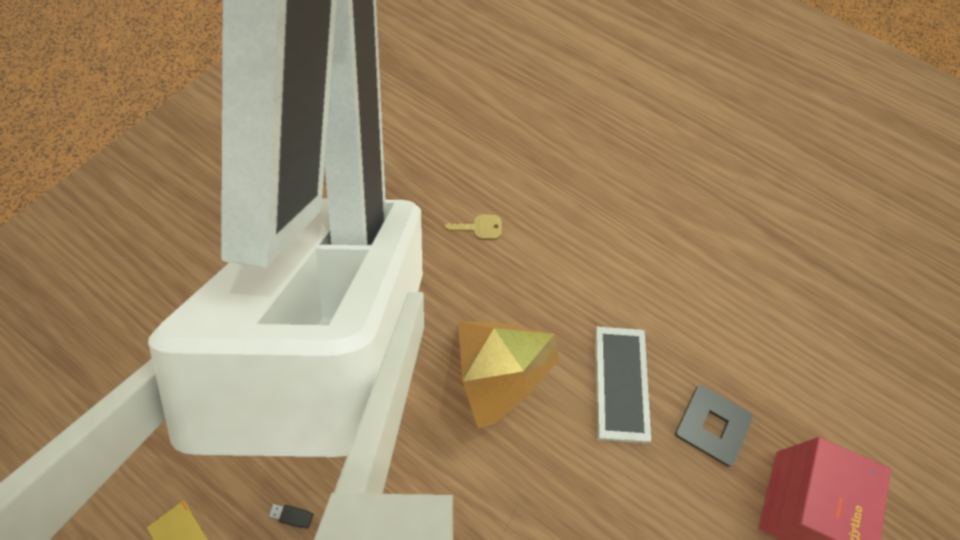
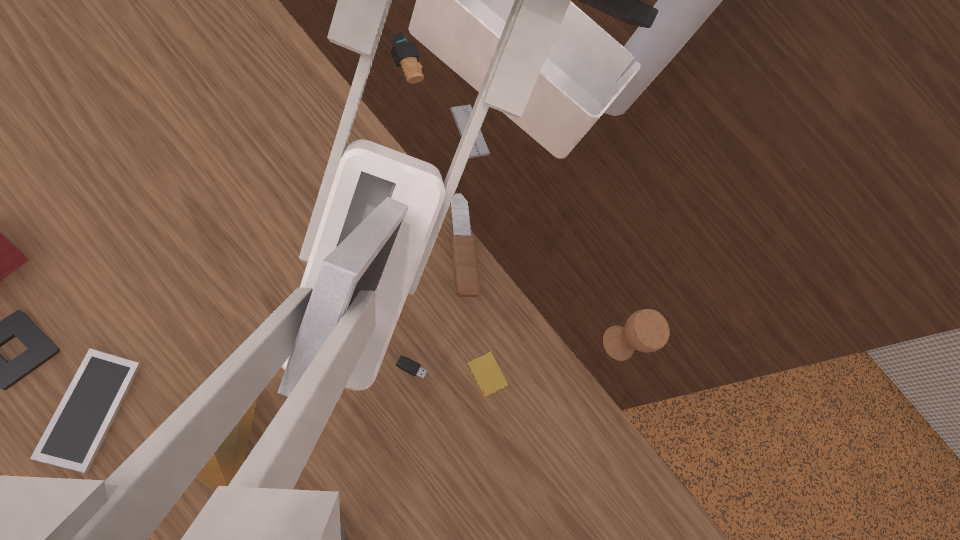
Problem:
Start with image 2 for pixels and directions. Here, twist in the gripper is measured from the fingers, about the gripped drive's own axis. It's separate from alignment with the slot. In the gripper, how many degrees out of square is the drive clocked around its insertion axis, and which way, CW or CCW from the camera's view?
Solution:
20° CW

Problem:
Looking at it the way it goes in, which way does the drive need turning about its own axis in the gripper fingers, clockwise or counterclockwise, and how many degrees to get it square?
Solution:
20° counterclockwise

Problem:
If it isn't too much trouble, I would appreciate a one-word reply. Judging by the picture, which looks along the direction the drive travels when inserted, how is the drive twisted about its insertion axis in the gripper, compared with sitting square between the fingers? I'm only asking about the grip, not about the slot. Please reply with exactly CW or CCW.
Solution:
CW

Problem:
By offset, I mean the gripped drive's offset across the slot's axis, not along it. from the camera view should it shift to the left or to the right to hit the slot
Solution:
to the left

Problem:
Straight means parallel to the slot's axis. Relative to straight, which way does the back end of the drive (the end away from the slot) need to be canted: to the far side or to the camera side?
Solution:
Far side

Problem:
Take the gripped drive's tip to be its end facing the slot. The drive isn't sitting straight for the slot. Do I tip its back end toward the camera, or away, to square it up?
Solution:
Away

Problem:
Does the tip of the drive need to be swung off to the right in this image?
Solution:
No.

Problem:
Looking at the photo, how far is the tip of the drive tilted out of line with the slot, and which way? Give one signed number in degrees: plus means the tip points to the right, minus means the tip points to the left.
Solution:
9°

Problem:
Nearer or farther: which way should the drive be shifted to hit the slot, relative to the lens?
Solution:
Nearer

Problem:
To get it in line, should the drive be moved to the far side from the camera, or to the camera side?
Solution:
To the camera side, 2.2 mm.

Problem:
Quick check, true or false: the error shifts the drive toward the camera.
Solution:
False
